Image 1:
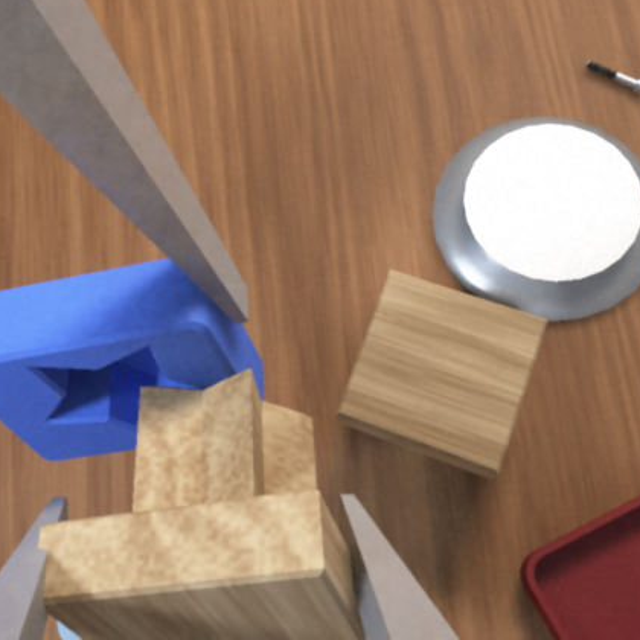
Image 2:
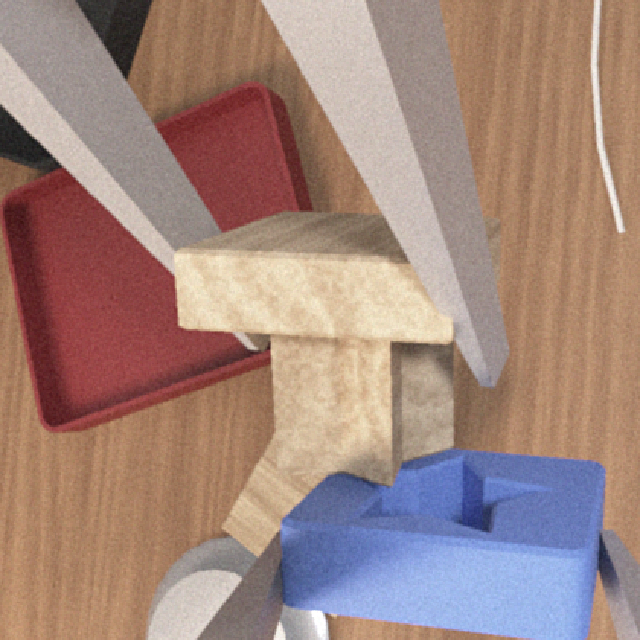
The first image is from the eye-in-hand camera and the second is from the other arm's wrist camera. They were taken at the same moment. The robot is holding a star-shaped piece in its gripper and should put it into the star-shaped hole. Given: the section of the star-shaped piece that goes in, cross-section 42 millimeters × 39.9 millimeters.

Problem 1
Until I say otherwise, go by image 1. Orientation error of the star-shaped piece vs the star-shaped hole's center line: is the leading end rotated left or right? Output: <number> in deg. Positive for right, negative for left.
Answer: 1.4

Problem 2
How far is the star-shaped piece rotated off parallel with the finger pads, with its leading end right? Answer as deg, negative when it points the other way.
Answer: 1.2

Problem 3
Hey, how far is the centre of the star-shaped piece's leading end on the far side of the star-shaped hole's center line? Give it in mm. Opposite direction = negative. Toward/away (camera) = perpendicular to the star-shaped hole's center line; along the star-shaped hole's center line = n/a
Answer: 1

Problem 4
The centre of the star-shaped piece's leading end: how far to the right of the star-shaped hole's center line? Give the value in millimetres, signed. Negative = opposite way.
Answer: 23

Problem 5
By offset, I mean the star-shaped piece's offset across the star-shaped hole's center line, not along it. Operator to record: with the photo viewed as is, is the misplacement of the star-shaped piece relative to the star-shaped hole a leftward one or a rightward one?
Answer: Rightward

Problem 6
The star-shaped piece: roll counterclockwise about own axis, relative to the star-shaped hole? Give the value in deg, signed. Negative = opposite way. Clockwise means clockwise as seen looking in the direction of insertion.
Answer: 0.3

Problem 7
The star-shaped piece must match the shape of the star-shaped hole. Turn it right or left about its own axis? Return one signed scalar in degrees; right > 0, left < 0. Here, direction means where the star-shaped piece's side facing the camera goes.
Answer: 0.3

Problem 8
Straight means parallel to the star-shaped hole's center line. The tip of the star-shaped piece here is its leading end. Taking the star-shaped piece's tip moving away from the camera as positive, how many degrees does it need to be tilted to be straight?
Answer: -4.0°

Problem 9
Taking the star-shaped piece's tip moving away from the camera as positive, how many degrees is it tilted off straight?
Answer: 4.0°
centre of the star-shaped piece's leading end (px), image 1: [218, 412]
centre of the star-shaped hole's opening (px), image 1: [121, 396]
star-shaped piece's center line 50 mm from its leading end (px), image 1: [217, 624]
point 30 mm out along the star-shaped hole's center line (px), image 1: [115, 518]
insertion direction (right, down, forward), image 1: [-0.01, -0.83, 0.56]
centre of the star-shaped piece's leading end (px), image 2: [359, 454]
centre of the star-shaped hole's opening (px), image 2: [441, 490]
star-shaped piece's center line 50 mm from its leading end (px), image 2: [353, 243]
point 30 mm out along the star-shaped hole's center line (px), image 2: [443, 357]
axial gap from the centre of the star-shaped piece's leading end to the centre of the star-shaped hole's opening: 3 mm
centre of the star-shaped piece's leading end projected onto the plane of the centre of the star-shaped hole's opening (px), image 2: [359, 469]
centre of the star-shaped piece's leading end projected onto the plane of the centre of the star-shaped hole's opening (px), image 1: [218, 399]
